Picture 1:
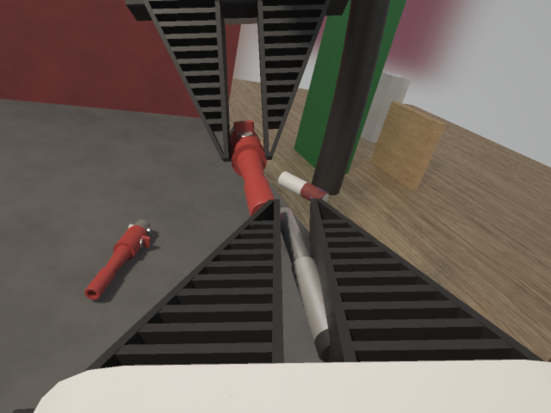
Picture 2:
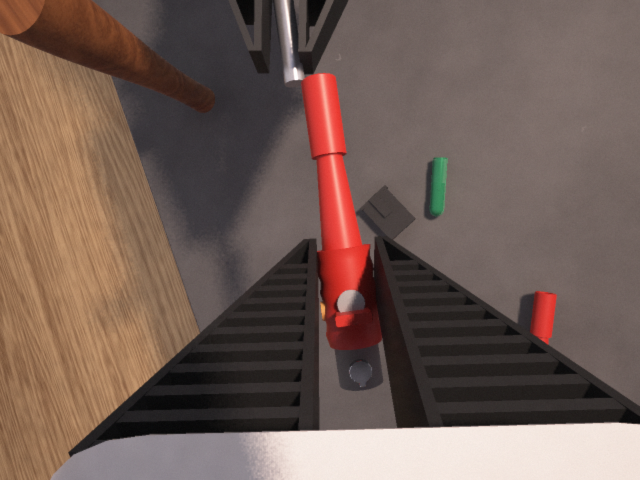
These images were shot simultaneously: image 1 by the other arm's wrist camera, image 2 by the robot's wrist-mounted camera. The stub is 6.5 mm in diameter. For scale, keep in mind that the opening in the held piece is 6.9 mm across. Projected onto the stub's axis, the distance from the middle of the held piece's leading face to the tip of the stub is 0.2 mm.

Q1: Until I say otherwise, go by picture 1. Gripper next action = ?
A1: Move the held piece 7 mm to the right and 3 mm away from the viewer. Then slide it straight on.
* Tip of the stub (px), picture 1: (284, 214)
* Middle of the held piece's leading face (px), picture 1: (264, 214)
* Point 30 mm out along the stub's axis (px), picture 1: (271, 180)
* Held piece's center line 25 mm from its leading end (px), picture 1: (256, 185)
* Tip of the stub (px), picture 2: (294, 83)
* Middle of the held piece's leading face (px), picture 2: (318, 79)
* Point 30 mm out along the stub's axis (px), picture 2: (308, 177)
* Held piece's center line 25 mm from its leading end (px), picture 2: (329, 159)
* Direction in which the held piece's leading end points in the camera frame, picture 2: [-0.14, -0.99, -0.01]
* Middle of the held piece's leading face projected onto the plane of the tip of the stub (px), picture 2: (318, 79)
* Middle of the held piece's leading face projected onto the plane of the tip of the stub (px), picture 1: (264, 214)
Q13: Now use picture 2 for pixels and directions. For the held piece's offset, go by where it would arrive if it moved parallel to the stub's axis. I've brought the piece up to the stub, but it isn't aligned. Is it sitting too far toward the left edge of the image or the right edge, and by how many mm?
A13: The right edge, 7 mm
